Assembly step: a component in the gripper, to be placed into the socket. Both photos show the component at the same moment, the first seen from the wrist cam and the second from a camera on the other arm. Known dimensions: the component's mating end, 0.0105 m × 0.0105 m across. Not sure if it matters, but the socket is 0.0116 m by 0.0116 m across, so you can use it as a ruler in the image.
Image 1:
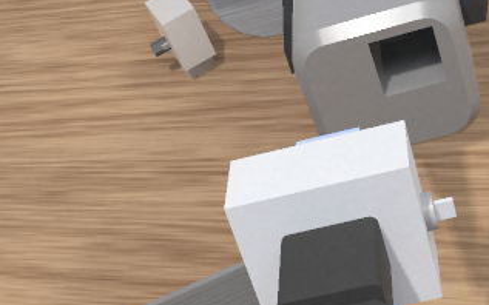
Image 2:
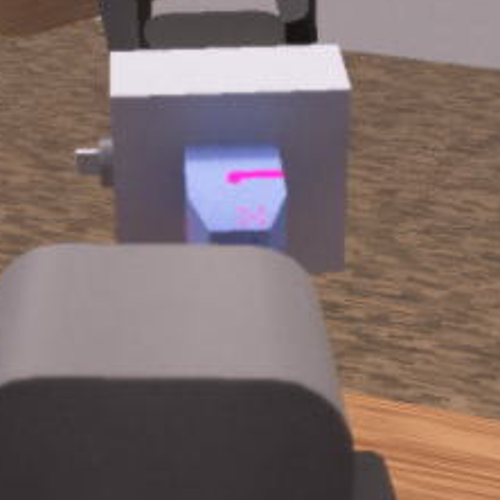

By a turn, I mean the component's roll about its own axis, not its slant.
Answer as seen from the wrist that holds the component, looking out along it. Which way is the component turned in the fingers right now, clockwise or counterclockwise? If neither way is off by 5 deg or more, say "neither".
counterclockwise
